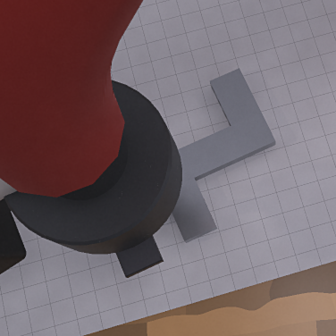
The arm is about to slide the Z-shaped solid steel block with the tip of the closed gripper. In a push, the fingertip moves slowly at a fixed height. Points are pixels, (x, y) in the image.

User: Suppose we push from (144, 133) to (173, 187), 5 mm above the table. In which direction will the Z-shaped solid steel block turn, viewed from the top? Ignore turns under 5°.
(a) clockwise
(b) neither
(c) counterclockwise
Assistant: c
